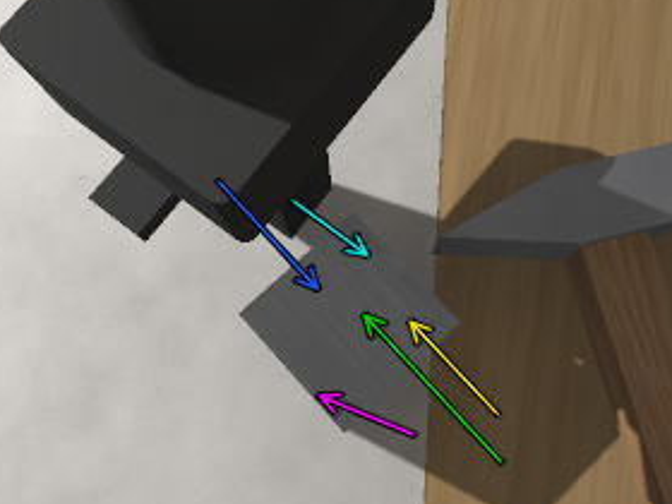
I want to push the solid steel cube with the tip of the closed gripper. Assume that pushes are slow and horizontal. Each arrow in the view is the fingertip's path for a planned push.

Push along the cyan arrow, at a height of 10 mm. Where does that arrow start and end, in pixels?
From (293, 200) to (366, 254)

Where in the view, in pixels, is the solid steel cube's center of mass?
(349, 327)

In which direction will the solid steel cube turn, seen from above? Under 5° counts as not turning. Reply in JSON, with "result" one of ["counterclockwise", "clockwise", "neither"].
{"result": "clockwise"}
